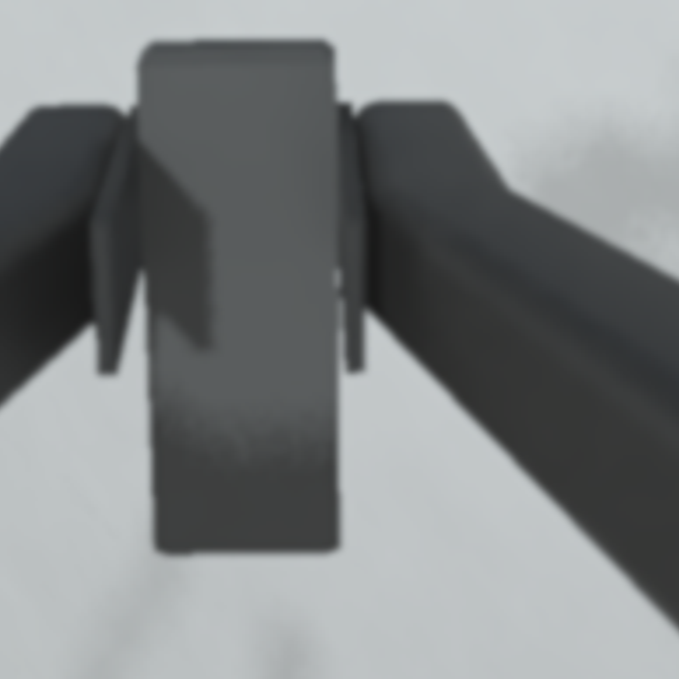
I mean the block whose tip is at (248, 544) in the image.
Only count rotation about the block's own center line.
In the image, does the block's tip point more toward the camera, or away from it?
Away
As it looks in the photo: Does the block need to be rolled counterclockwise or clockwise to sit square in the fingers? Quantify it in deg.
0°
